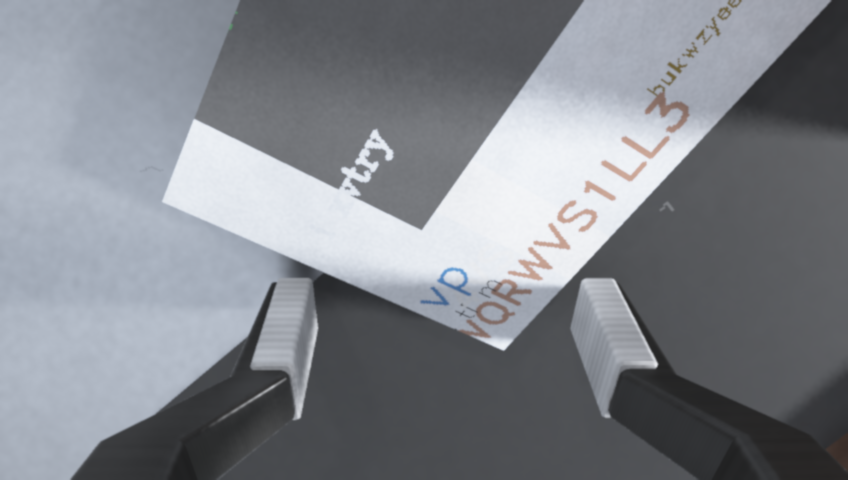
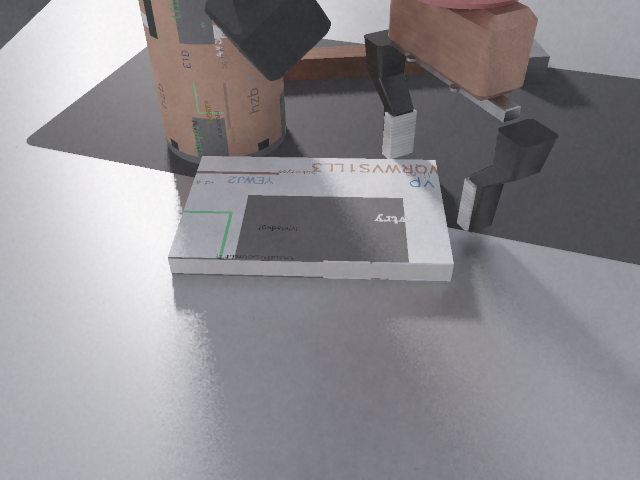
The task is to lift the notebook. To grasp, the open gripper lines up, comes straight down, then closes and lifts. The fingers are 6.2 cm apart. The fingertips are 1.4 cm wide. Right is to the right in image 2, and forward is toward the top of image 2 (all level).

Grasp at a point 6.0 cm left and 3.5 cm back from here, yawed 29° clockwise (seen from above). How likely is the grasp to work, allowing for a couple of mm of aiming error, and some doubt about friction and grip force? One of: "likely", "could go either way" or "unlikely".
unlikely
